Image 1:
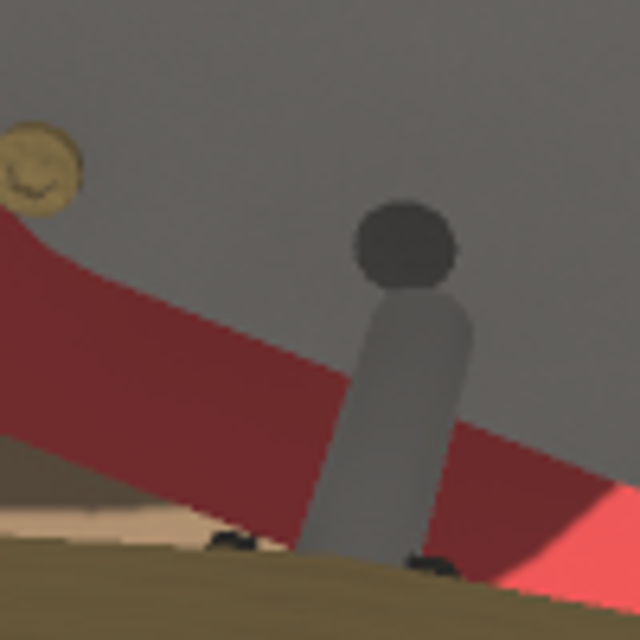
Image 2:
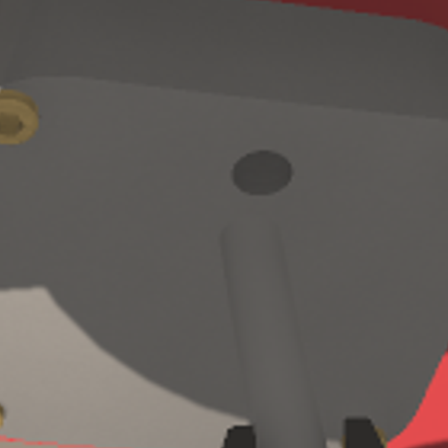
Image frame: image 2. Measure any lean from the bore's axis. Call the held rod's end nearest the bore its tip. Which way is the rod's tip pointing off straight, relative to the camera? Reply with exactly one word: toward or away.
away

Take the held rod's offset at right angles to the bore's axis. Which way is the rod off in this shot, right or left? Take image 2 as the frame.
It's off to the left.

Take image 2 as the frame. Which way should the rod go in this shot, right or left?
It should go right.

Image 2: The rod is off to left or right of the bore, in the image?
Left

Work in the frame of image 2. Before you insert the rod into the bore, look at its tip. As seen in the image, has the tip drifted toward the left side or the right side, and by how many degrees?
The left side, 3 degrees

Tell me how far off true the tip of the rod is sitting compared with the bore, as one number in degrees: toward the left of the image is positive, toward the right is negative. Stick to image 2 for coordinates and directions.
3°

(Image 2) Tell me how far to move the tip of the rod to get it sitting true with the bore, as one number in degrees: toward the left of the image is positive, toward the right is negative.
-3°
